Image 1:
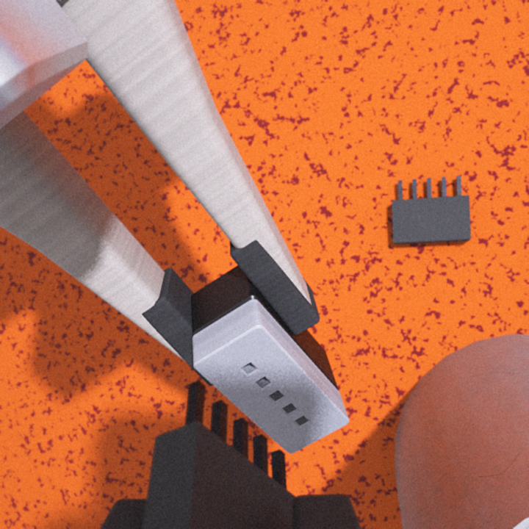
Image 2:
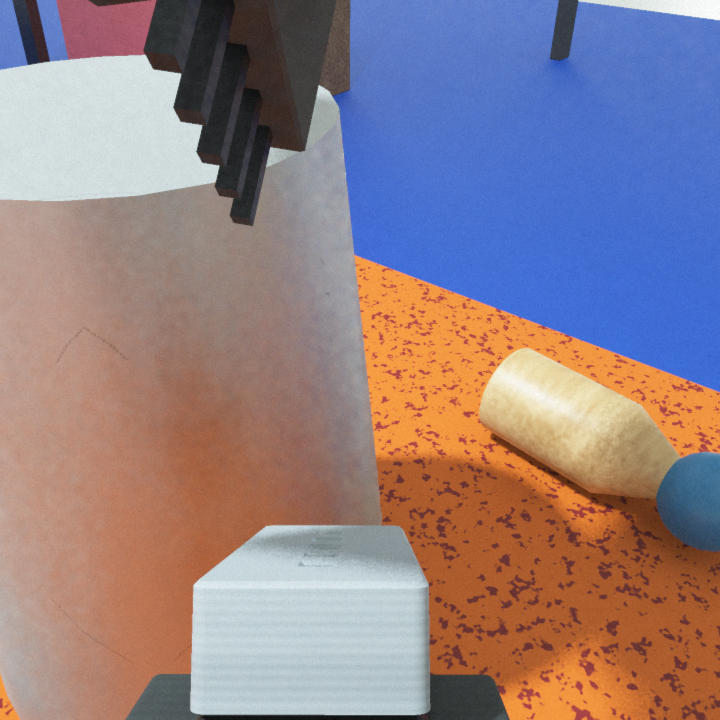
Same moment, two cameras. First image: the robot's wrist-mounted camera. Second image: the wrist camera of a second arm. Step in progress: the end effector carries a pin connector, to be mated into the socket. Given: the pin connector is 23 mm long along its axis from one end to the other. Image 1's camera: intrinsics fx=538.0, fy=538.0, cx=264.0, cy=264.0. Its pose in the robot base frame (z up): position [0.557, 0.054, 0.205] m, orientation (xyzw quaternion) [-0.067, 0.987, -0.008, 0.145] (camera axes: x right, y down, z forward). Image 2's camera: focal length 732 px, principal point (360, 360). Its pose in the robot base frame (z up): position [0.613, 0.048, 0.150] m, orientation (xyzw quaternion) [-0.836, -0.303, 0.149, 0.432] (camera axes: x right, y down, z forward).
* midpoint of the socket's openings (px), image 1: (276, 396)
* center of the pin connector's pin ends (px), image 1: (240, 421)
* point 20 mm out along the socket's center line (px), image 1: (294, 481)
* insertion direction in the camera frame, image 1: [-0.14, -0.54, 0.83]
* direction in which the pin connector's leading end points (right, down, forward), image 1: [-0.02, -0.67, 0.74]
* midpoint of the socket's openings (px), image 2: (324, 546)
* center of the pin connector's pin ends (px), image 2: (211, 159)
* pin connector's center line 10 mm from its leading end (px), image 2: (244, 15)
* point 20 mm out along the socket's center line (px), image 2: (325, 331)
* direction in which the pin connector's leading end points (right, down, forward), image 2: [-0.18, 0.97, -0.18]
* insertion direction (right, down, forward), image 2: [0.00, 0.99, -0.12]
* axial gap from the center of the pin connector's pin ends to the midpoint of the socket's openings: 27 mm
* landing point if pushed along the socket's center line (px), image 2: (200, 606)
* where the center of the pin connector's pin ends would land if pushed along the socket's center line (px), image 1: (226, 305)
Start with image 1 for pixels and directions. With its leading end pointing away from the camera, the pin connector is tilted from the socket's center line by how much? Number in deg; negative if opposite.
-8.0
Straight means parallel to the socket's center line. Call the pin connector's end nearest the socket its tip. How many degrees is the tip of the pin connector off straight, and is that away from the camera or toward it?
8.0°, toward the camera
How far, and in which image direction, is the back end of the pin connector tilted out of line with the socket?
7.5° to the left
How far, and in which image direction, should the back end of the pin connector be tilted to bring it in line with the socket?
7.5° to the right
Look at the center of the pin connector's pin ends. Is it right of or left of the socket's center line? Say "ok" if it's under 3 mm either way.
left
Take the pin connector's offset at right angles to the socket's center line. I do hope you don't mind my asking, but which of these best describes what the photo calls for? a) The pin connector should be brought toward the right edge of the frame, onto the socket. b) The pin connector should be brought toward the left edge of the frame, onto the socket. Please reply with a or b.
a
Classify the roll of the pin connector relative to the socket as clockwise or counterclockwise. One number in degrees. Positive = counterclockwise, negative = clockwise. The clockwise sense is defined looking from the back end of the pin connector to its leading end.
-1.4
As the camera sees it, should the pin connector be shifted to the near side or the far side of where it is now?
the far side
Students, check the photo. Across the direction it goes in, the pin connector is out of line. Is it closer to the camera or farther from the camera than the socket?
Closer
